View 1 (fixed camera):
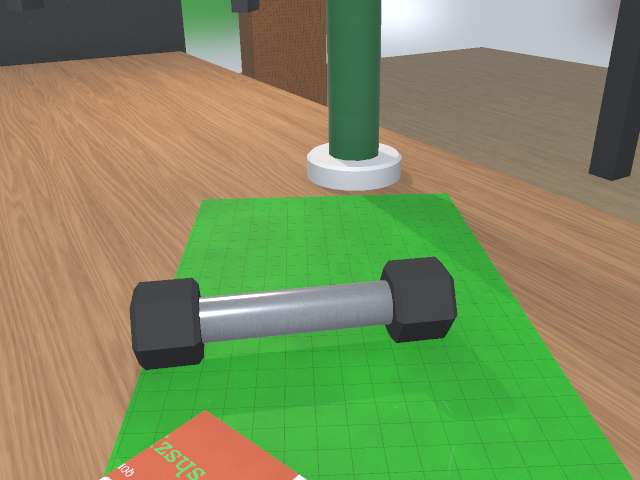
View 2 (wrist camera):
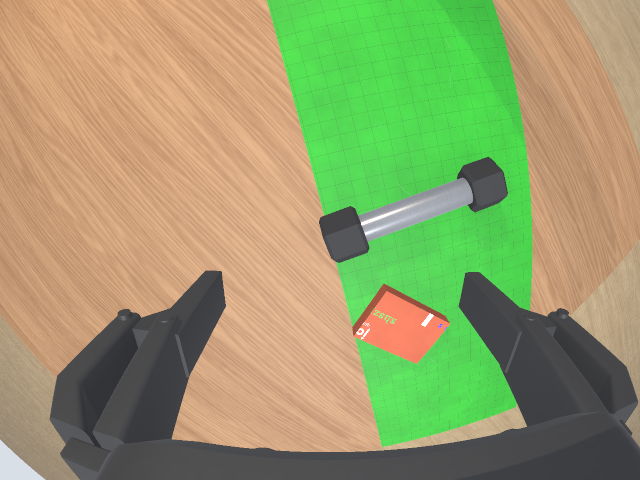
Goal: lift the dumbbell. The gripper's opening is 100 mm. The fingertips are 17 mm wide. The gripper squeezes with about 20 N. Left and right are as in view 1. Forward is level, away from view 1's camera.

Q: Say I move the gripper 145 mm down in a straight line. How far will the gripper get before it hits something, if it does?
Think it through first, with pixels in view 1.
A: Path of the gripper's tip: (132, 10) to (169, 290)
Height above the table: 170 mm to 25 mm
After 139 mm, a finger hits the dumbbell at (251, 296).
Answer: About 139 mm
